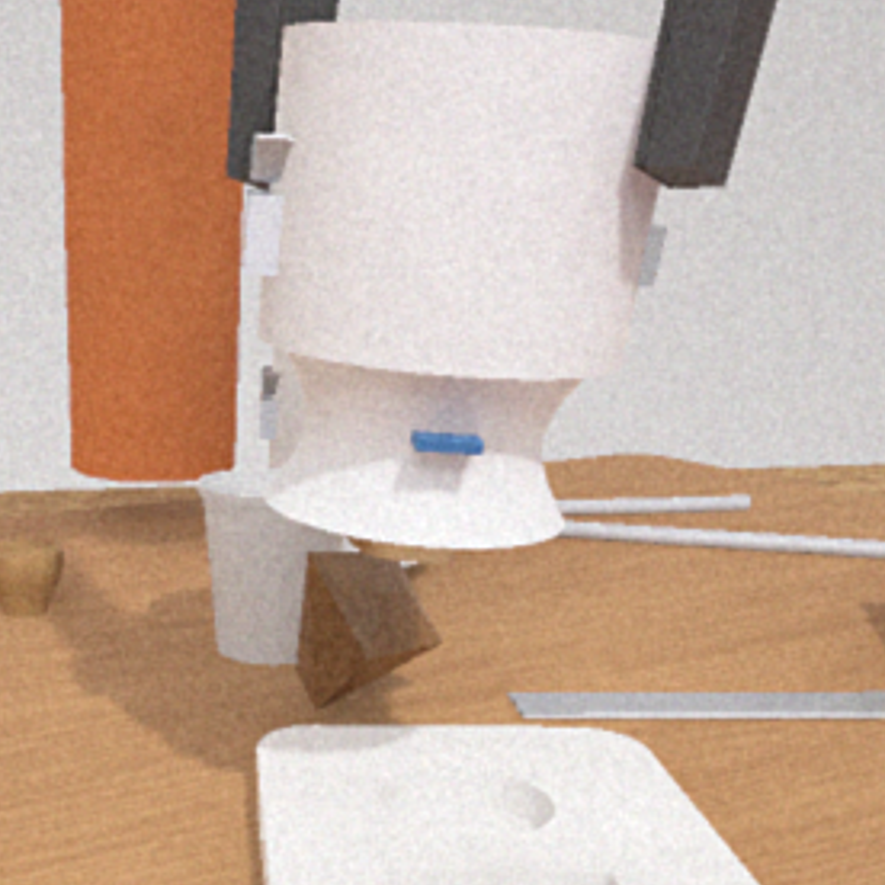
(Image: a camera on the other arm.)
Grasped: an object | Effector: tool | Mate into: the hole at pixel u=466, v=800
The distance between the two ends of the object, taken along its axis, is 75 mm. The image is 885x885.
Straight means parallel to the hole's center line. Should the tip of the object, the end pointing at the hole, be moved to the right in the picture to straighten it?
Yes

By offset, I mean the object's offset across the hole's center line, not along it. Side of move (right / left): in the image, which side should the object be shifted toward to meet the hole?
Right

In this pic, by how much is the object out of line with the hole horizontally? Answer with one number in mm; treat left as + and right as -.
+15 mm

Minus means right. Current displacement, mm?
15 mm

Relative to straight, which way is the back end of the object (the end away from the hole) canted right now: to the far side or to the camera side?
Camera side

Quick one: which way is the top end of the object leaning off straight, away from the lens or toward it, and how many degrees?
Toward the lens, 2°

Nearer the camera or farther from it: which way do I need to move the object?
Nearer the camera.

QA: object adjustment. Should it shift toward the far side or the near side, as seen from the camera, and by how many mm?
Near side, 7 mm
